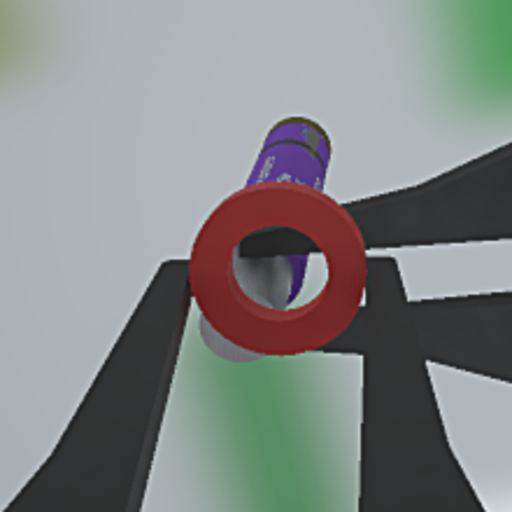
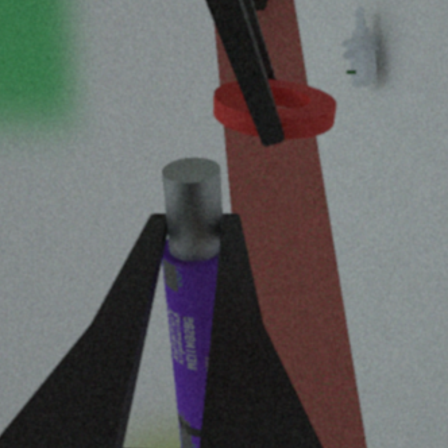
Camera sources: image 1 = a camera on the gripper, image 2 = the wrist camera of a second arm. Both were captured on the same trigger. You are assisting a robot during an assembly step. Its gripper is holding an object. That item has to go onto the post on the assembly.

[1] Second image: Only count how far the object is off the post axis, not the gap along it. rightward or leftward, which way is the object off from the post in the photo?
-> rightward
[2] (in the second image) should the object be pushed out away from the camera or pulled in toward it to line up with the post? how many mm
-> pushed out away from the camera, 13.4 mm
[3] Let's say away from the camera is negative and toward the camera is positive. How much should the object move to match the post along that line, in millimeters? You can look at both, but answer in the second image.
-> -13.4 mm
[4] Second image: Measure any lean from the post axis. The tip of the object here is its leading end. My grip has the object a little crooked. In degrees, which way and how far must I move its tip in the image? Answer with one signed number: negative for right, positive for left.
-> -4.9°
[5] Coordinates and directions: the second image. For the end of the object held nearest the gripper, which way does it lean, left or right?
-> right
